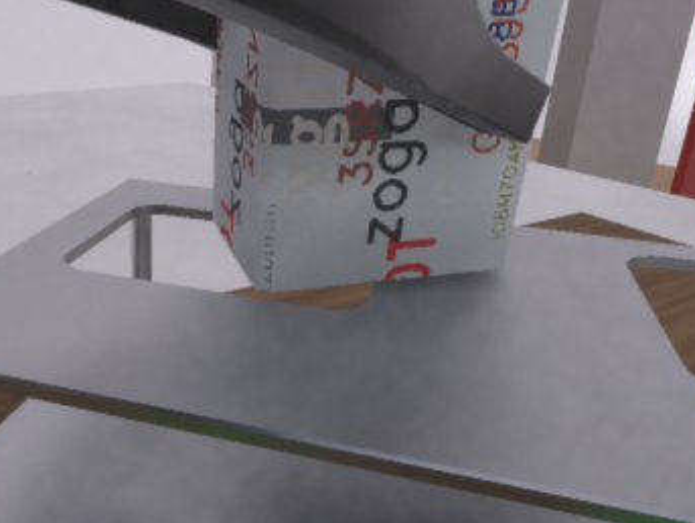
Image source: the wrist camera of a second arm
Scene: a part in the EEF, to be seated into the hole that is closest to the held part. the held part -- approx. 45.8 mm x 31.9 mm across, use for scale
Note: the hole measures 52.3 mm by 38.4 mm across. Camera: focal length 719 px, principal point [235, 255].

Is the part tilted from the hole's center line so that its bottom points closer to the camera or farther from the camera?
farther
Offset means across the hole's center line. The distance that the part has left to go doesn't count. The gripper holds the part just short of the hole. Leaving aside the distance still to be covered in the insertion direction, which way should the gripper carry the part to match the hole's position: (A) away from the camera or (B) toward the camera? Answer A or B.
B
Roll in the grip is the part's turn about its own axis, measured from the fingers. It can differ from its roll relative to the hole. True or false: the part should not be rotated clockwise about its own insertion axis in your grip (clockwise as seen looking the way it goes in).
True
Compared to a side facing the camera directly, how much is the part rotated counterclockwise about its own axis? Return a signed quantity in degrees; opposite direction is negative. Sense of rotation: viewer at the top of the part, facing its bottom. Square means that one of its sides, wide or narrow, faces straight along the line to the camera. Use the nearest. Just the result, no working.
26
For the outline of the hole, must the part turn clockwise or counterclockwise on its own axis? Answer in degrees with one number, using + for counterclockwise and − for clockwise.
-32
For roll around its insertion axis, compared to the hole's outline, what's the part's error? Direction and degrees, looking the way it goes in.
Counterclockwise 32°
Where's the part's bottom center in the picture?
[351, 241]
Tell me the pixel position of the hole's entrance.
[232, 248]
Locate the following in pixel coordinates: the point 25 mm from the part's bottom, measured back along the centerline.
[366, 106]
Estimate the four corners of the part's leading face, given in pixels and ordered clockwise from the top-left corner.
[209, 216], [421, 201], [511, 268], [256, 294]
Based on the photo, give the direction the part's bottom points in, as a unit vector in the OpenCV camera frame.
[-0.04, 0.90, 0.44]
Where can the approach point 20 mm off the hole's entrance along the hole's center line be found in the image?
[237, 139]
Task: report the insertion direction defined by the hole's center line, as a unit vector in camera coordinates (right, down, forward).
[-0.04, 0.93, 0.37]
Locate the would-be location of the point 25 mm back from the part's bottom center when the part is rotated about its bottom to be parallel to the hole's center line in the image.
[365, 103]
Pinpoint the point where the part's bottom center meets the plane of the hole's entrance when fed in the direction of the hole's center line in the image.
[350, 249]
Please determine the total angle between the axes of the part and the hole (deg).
4 degrees
